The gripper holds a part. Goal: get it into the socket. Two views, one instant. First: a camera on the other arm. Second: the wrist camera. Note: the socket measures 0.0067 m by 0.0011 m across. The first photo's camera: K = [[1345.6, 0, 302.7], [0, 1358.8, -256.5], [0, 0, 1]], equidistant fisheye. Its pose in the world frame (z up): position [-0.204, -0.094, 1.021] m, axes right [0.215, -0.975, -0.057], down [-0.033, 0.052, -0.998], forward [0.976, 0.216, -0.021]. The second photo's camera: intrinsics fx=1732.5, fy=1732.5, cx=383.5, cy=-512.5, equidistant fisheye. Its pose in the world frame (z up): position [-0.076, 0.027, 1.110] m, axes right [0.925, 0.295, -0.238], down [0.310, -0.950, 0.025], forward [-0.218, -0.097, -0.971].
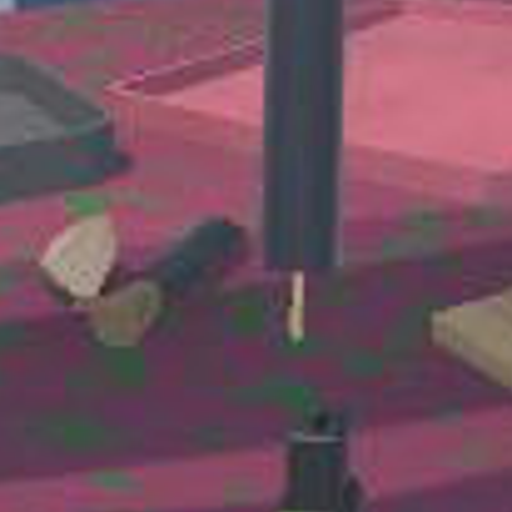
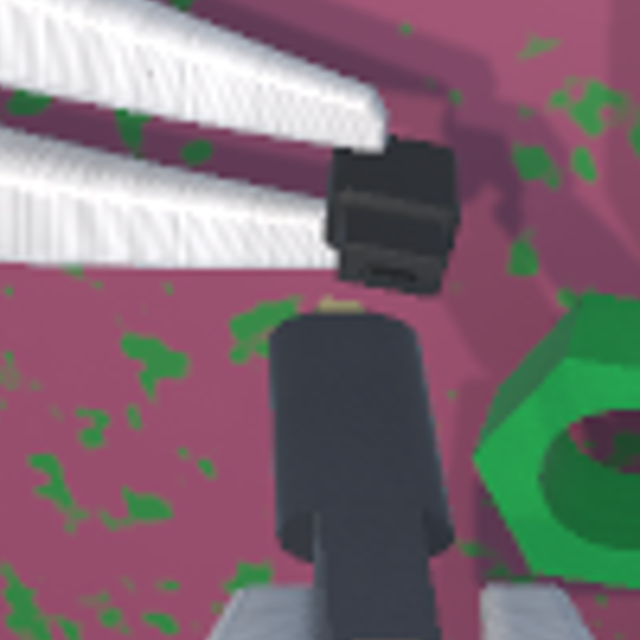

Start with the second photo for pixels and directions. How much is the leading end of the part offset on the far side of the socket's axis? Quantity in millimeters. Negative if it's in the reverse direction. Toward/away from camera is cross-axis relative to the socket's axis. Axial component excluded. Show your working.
The second photo: tip at (339, 301), socket at (391, 272)
The first photo: tip at (295, 337), socket at (320, 421)
Let g be the gap along the axis, d the offset away from the second photo's camera, and s the offset to the right in the second photo
s ≈ -5.0 mm
In the second photo it looks 3.0 mm out along the axis: 0.54 g + 0.84 d + 0.02 s = 3.0
In the first photo it looks 8.1 mm out along the axis: 0.96 g + 0.02 d + 0.28 s = 8.1
Solving: g = 10.0 mm, d = -2.7 mm
So: -2.7

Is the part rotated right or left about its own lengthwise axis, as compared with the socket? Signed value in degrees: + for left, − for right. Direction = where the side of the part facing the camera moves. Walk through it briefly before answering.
Across its tip, its midline runs from (317, 301) to (360, 302)
Matched to the socket, that would run from (318, 298) to (360, 304)
So it's rolled about 9° left
So: 9

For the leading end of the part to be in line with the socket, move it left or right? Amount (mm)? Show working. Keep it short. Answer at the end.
Tip at (339, 301), socket at (391, 272)
Gap along the axis ≈ 10.0 mm
Pushed straight in, it lands at (342, 249)
Its miss has a component of 49.5 px left
Scale that way ≈ 9.81 px/mm
Offset = 49.5 / 9.81 = 5.0 mm
So: 5.0 mm right

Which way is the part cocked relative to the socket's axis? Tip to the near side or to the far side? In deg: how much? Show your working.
Tip at (339, 301)
30 mm back along its center line: (361, 500)
If it were straight, that would be at (328, 496)
The difference has a component of 4.7 px to the far side
At about 8.82 px/mm, that's 4.7 / 8.82 = 0.5 mm
Its rear end leans asin(0.5 / 30) = 1° that way, so its tip points to the near side
So: 1 deg to the near side
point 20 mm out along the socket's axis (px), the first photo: (323, 227)
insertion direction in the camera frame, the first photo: [-0.02, 0.98, -0.22]
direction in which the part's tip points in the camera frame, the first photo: [-0.03, 0.95, -0.31]
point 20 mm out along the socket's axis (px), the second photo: (390, 385)
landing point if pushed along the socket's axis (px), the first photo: (294, 435)
